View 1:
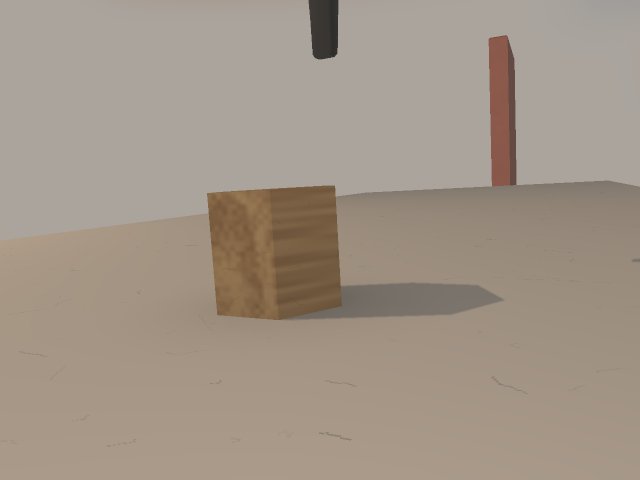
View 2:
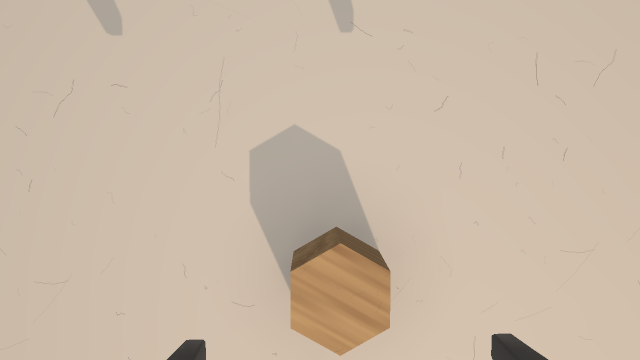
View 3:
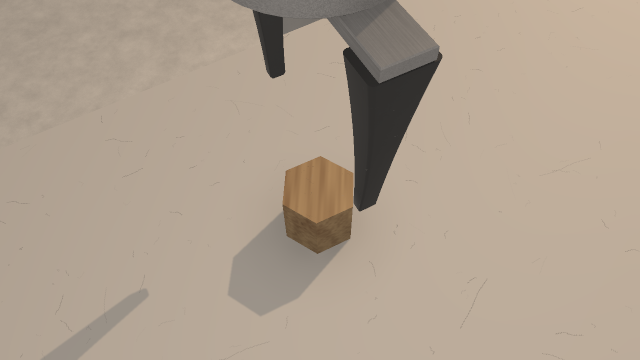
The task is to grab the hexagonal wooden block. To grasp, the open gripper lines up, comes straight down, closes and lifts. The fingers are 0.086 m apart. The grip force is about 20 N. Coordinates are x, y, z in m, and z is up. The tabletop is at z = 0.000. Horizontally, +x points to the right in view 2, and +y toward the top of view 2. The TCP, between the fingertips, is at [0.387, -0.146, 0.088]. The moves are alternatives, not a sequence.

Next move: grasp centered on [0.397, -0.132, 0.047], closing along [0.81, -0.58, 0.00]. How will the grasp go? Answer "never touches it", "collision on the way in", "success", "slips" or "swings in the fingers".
never touches it

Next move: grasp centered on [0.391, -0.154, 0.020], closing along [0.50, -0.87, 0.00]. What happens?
It's held firmly, and lifts cleanly.

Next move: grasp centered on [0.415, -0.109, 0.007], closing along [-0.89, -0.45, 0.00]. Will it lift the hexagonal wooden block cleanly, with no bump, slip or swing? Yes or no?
No

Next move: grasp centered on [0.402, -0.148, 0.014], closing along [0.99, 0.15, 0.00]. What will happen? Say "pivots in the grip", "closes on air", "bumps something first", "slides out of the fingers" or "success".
success

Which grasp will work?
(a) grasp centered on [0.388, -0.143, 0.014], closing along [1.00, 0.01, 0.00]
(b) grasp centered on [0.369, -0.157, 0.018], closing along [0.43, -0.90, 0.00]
(a)

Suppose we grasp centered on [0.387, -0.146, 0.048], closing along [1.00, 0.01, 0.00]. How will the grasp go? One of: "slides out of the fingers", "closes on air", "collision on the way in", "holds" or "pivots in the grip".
closes on air

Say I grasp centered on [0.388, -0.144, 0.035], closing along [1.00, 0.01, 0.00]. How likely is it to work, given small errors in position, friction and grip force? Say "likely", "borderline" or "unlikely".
likely

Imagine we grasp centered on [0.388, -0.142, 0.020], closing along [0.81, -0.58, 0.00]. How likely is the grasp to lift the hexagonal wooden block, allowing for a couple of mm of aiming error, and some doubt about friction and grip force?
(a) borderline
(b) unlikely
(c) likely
c
